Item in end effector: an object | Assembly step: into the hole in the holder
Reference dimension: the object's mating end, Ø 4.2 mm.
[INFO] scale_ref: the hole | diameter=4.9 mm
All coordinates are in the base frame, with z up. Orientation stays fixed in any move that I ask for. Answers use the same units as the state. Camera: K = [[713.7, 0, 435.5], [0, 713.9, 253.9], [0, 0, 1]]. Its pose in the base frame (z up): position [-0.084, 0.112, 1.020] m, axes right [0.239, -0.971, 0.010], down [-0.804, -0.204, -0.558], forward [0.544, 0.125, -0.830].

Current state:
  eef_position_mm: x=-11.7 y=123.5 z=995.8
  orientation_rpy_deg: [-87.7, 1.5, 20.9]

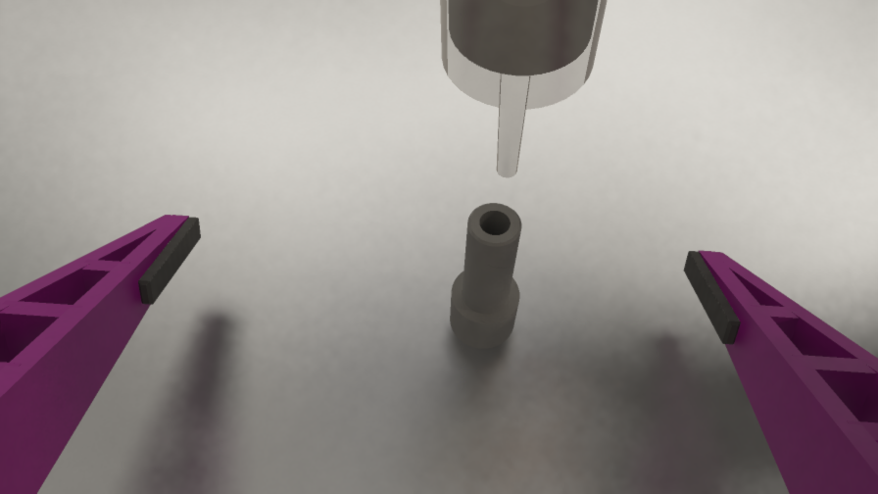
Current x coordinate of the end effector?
-11.7 mm
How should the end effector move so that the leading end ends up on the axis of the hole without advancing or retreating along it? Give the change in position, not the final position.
x=-7.3 y=0.1 z=0.0
